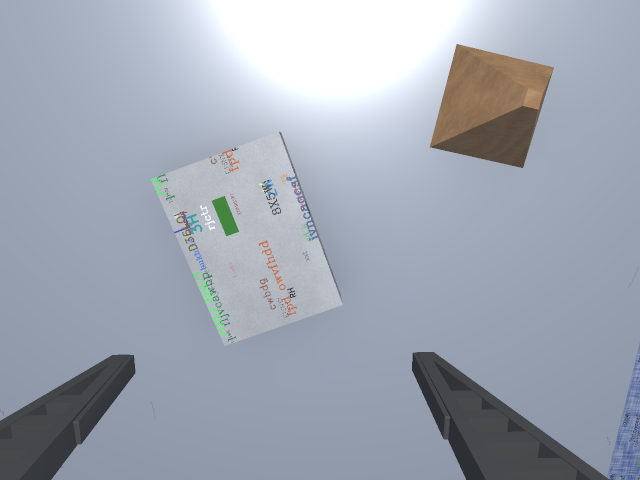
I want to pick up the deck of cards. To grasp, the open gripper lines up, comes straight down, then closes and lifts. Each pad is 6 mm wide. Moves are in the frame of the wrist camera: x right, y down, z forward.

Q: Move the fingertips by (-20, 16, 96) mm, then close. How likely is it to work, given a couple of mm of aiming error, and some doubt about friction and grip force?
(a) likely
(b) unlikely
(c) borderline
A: b

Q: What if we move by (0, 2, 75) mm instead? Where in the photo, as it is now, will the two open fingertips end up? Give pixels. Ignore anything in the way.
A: (205, 321) and (377, 320)

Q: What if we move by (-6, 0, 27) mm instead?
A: (150, 341) and (378, 339)

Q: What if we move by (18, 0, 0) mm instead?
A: (199, 363) and (475, 361)
